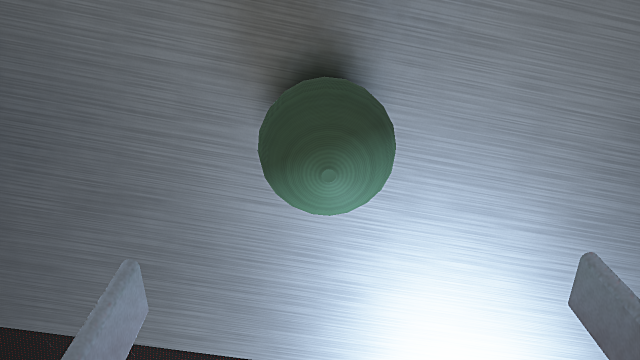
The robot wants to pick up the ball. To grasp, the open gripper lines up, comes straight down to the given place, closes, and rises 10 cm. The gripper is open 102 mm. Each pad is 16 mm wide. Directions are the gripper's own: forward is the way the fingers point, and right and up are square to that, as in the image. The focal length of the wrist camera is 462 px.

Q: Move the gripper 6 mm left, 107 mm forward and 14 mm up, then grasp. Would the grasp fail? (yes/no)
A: yes

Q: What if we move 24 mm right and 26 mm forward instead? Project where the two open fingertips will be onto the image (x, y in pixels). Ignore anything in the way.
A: (258, 226) and (608, 221)

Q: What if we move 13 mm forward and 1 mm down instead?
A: (162, 257) and (546, 251)
